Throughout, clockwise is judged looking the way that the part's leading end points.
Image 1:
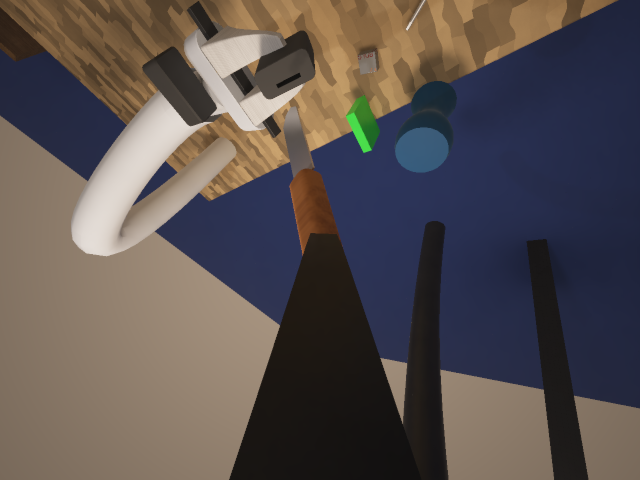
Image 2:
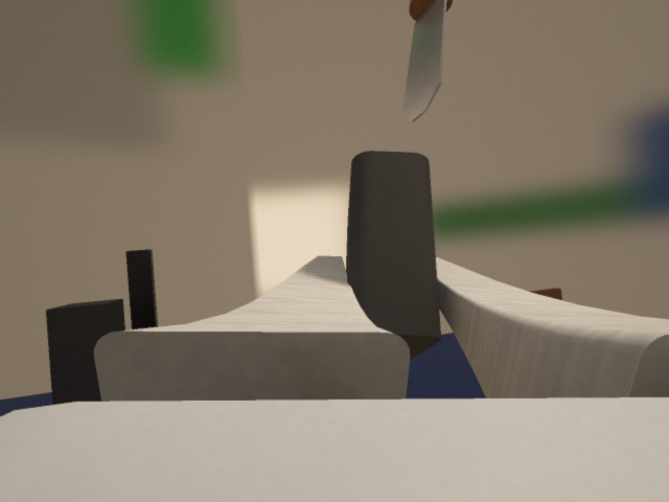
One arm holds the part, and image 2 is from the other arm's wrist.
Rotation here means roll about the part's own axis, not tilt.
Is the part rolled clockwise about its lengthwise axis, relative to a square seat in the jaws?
Yes
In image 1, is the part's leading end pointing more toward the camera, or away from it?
Away
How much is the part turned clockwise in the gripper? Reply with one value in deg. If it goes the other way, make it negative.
+31
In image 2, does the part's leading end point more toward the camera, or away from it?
Toward
